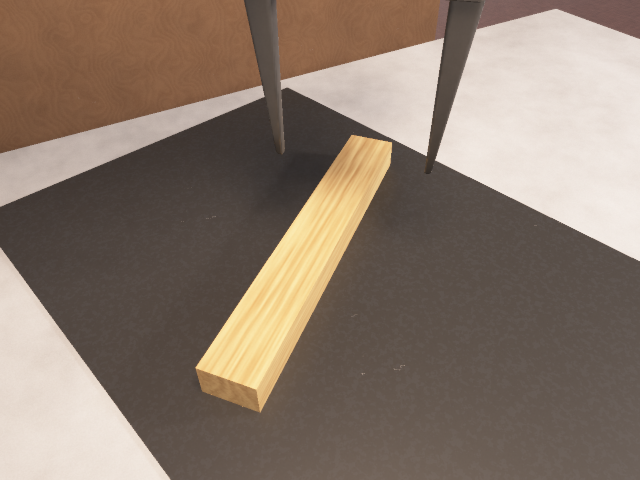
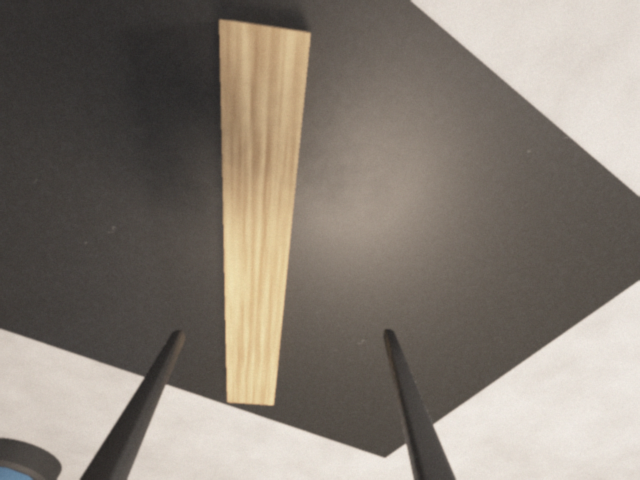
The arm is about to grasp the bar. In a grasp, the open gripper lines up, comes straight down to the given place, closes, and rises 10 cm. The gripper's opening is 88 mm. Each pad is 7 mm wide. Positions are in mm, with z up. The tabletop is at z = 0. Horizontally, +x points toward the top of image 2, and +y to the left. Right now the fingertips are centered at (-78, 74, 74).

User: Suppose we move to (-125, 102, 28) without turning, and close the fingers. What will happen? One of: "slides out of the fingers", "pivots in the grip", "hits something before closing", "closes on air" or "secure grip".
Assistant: closes on air
